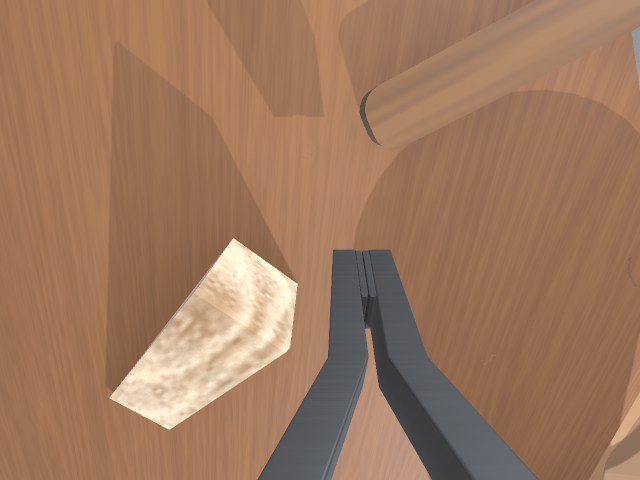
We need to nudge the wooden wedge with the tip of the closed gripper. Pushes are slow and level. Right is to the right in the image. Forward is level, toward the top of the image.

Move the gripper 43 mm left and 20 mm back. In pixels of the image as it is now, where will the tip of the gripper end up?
[206, 329]

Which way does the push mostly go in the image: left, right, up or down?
left

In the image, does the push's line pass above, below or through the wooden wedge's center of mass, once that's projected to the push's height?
Above it

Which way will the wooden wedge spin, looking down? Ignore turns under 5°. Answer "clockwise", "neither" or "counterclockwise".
counterclockwise

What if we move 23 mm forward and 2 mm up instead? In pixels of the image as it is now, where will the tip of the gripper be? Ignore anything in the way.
[364, 184]
